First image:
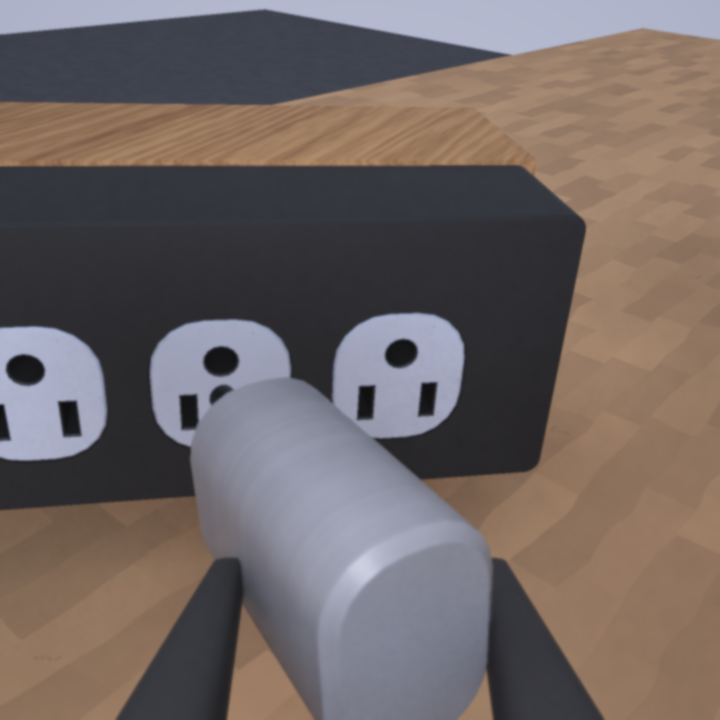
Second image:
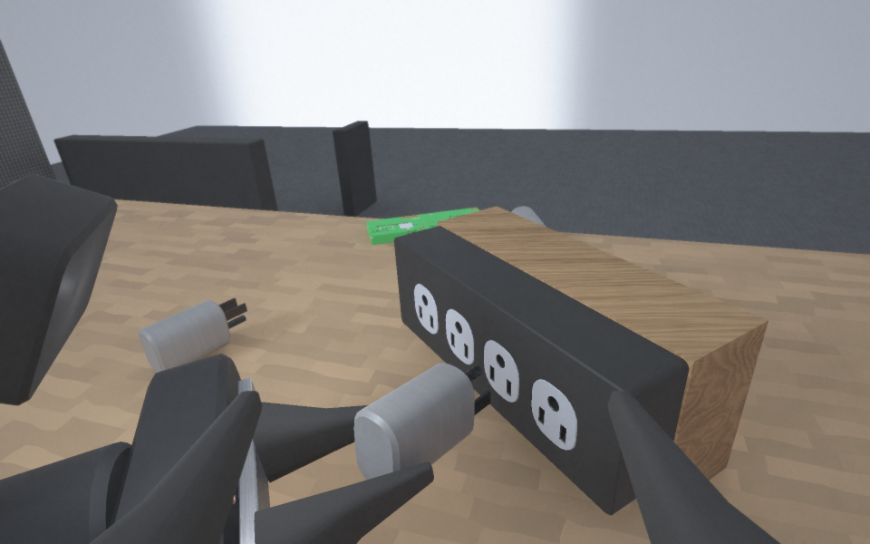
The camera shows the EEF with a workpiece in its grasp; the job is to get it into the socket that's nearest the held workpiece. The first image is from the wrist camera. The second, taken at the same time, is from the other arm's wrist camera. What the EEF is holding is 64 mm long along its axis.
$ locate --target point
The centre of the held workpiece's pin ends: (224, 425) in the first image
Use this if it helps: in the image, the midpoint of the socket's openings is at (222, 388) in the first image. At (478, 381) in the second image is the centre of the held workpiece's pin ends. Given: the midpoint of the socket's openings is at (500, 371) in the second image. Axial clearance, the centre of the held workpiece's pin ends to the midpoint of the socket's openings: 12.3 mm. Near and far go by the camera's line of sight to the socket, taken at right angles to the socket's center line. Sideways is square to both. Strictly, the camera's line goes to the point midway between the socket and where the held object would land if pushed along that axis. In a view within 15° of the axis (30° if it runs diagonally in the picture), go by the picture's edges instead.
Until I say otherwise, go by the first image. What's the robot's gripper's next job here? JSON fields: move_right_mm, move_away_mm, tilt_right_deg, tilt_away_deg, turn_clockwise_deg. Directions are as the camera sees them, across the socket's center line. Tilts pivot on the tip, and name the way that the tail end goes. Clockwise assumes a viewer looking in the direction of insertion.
{"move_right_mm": 0.0, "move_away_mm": -0.1, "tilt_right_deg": -18, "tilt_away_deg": 7, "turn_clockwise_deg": 3}

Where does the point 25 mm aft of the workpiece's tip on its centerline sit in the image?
(281, 492)

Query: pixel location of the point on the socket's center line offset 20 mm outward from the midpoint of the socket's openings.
(226, 450)

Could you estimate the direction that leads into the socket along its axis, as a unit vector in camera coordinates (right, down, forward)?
[-0.18, -0.50, 0.85]

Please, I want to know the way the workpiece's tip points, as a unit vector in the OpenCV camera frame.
[-0.48, -0.35, 0.80]

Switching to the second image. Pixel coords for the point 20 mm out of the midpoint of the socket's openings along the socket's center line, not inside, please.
(464, 387)

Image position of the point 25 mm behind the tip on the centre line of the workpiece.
(442, 406)

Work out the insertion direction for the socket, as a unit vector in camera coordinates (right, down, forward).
[0.86, -0.27, 0.44]

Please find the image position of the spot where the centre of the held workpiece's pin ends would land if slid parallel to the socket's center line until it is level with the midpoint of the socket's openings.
(500, 371)

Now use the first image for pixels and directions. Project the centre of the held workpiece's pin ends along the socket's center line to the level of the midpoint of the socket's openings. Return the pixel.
(222, 388)

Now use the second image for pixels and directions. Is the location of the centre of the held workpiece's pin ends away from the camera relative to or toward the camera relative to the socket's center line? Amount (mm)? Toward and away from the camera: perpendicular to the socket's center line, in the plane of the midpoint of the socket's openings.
0.0 mm
